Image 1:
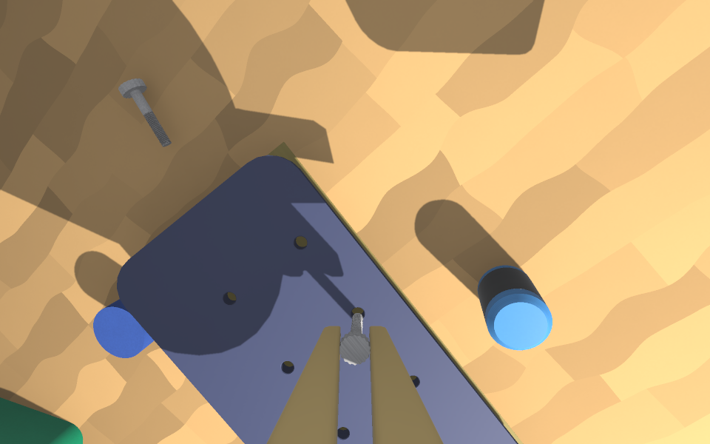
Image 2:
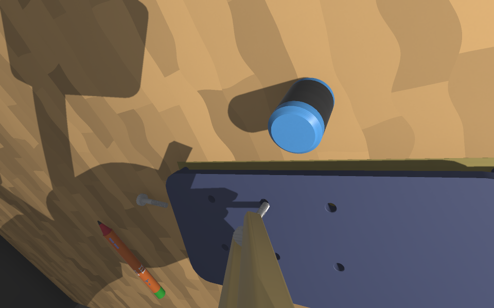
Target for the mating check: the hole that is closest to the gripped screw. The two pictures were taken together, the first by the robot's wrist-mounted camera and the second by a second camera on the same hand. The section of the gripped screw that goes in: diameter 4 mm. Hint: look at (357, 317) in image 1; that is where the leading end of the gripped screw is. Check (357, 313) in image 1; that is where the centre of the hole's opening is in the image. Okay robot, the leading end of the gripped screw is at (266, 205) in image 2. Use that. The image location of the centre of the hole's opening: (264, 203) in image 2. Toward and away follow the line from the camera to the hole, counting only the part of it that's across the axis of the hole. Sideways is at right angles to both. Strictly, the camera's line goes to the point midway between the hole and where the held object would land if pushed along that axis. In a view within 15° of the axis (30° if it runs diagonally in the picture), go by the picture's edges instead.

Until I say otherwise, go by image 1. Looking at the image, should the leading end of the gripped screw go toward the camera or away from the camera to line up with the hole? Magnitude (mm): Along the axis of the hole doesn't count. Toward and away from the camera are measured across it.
1.4 mm toward
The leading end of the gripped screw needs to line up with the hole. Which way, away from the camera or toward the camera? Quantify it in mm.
1.4 mm toward
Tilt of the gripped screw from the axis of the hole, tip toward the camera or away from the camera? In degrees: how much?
1.4° toward
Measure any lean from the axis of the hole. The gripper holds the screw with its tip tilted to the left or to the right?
The tip is tilted to the right.
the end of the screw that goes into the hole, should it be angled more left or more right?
left
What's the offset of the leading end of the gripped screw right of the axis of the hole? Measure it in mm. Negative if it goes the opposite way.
-0.1
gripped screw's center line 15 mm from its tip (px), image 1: (356, 334)
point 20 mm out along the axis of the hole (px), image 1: (358, 335)
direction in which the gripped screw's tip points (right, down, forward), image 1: [0.04, -0.14, 0.99]
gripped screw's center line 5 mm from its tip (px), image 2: (262, 210)
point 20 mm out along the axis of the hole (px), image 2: (246, 226)
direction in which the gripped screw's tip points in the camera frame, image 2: [0.45, -0.41, 0.80]
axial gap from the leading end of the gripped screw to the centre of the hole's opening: 0.2 mm
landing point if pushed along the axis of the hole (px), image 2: (266, 204)
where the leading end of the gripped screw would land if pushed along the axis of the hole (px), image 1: (357, 317)
